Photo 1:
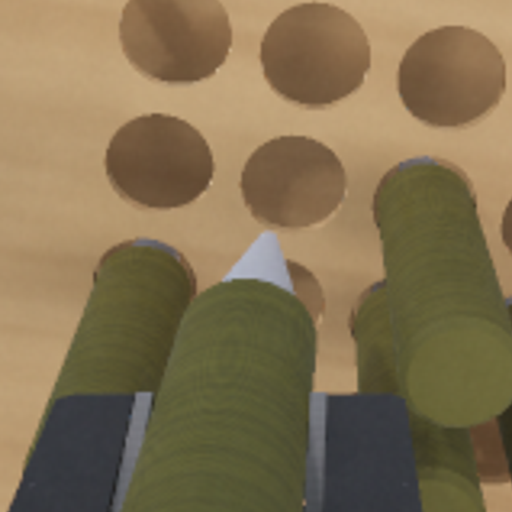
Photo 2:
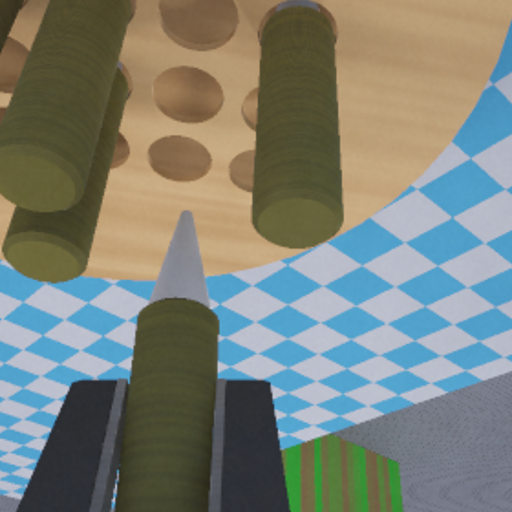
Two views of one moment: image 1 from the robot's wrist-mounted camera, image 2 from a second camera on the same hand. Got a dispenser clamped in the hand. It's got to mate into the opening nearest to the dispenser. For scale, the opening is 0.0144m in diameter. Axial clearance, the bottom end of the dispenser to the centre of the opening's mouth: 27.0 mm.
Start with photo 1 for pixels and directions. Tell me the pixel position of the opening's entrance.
x=293, y=185

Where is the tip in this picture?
x=268, y=240

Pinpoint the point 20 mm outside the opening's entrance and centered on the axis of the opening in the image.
x=290, y=249

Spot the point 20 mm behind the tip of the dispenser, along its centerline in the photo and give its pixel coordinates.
x=250, y=328

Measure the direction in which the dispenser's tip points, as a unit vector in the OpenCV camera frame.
[0.00, -0.37, 0.93]

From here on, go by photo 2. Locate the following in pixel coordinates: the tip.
x=186, y=214

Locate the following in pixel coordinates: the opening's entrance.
x=187, y=96

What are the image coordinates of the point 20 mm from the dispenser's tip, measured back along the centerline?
x=179, y=308

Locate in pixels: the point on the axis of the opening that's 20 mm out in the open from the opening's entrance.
x=176, y=168

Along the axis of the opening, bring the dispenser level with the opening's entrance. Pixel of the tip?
x=200, y=113

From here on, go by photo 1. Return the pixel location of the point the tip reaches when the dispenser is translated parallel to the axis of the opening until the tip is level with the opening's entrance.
x=276, y=155

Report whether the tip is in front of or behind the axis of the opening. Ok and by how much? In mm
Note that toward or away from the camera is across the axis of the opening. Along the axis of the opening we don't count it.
4.2 mm in front

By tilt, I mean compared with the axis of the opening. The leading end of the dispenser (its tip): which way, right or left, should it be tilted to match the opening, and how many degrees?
Left, 2°

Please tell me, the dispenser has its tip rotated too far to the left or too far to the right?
Too far to the right.

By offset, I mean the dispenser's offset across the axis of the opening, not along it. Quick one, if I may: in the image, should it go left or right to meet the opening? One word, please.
right

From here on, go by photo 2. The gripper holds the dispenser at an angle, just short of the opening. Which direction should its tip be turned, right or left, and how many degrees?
Right, 2 degrees

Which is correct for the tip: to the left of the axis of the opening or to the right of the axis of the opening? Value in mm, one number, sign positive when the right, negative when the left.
3.0

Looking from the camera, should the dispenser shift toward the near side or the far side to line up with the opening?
Near side

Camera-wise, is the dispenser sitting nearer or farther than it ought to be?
farther
